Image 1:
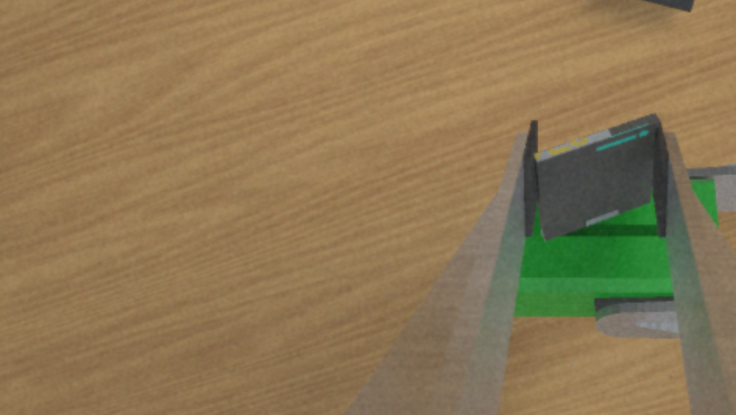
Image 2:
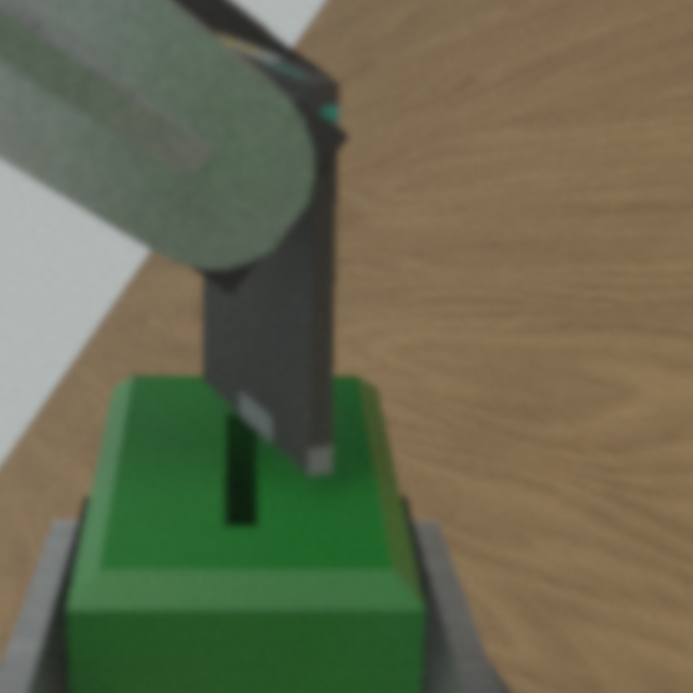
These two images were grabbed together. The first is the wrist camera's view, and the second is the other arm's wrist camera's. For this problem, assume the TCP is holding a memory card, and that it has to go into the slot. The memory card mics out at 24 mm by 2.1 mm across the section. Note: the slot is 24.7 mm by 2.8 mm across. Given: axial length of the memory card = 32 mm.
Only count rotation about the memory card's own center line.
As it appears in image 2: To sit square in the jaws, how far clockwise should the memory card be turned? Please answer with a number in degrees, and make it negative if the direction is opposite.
22

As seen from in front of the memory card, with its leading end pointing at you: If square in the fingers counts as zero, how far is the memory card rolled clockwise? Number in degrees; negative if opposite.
22

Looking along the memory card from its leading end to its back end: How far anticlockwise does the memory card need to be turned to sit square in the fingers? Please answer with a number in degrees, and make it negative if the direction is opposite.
22

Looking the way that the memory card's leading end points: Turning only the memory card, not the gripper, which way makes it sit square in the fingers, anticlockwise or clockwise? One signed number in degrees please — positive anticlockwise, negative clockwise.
-22
